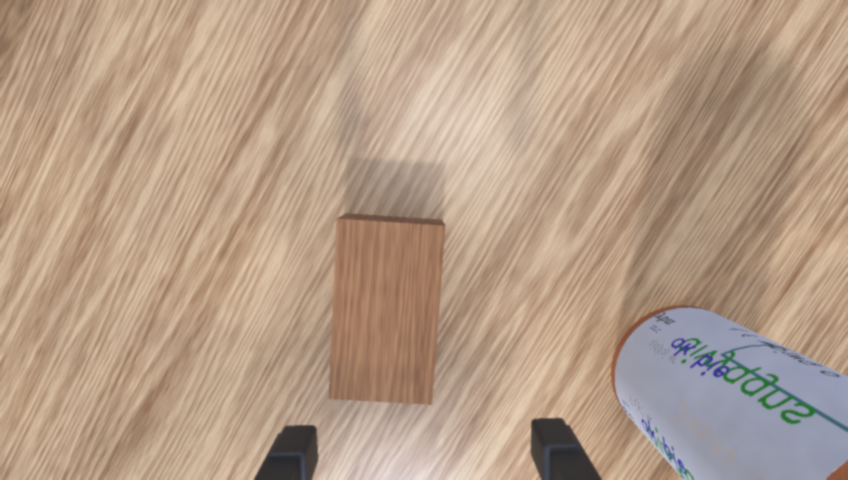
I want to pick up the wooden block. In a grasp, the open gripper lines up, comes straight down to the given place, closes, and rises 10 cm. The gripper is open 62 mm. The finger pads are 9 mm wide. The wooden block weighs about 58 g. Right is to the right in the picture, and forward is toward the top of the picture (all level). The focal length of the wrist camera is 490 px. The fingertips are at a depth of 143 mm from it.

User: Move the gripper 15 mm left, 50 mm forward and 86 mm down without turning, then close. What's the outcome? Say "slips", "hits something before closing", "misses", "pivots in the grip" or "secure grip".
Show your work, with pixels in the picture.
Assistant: Open fingertips: (319, 236) and (456, 232)
Their height above the table: 10 mm
Way in: clear.
The fingers overlap it by 17 mm from their tips.
Width at the pads: 45 mm
Once gripped, the pads press on it head-on.
Weight: about 58 g
Center of mass: (387, 305), 32 mm horizontally from the middle of where it's gripped
The pads can hold that.
Answer: secure grip

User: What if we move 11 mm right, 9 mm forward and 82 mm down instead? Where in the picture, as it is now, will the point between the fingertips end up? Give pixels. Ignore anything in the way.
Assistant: (445, 323)

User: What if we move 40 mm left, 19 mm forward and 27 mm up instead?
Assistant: (250, 430)
